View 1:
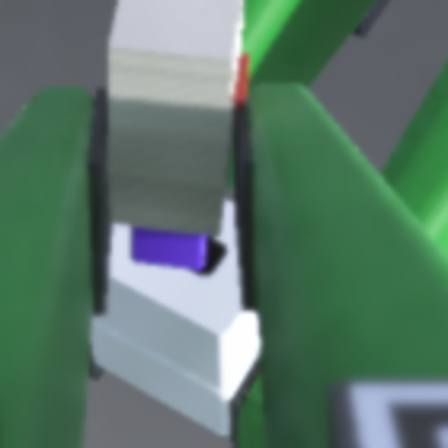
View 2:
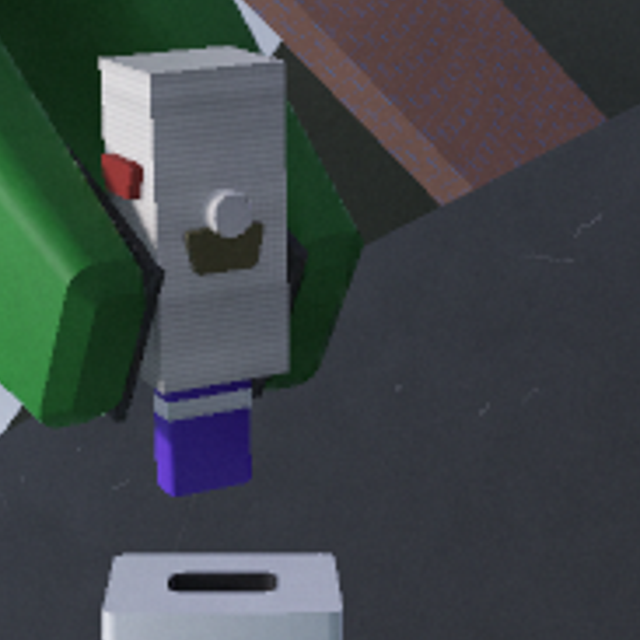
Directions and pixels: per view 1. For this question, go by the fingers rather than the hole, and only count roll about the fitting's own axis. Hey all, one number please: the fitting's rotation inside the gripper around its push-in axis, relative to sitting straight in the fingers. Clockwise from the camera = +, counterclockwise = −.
7°

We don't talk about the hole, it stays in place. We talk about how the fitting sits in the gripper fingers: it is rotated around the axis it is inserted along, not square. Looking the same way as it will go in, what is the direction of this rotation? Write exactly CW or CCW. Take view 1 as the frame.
CW

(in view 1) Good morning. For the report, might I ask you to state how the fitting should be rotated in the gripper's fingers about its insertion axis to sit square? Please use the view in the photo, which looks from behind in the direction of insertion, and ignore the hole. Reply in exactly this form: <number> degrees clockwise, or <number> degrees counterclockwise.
7 degrees counterclockwise

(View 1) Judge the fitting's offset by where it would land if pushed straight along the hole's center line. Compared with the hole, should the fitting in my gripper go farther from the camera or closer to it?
It should go farther from the camera.

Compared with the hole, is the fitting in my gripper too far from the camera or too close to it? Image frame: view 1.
It's too close to the camera.

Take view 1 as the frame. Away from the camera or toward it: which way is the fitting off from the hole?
toward

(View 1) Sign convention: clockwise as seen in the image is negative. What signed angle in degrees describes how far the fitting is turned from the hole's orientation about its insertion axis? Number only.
25

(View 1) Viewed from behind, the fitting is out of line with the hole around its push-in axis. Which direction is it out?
Counterclockwise

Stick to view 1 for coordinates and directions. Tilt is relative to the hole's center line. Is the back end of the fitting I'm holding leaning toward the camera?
No.

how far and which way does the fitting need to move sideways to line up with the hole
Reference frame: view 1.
2 mm right

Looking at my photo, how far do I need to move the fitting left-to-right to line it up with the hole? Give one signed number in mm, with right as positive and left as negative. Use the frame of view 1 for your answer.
+2 mm

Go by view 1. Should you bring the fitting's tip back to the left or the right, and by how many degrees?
The right, 4°

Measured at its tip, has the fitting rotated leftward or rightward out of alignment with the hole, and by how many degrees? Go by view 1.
Leftward, 4°
